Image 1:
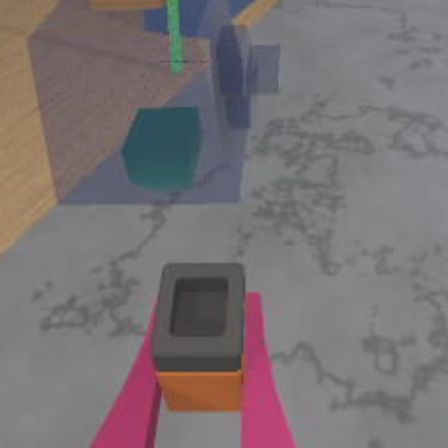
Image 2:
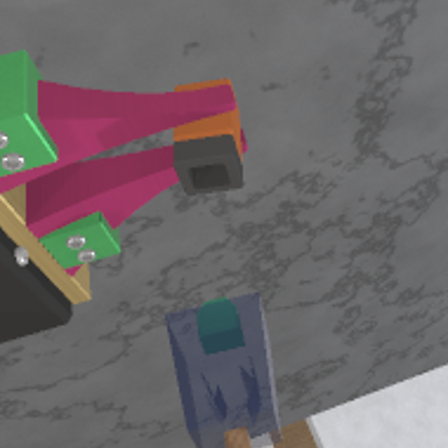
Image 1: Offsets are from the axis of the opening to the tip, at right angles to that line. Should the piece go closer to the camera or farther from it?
Closer
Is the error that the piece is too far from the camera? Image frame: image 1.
Yes
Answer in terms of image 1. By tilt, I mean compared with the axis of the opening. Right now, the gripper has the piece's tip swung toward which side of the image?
Right
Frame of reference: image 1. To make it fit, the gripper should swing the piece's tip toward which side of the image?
Left
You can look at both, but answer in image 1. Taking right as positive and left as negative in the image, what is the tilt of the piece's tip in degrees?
2°
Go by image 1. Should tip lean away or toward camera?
away
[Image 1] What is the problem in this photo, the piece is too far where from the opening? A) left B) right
A
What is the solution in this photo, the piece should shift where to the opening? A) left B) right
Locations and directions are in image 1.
B
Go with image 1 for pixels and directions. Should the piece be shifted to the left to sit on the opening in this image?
No
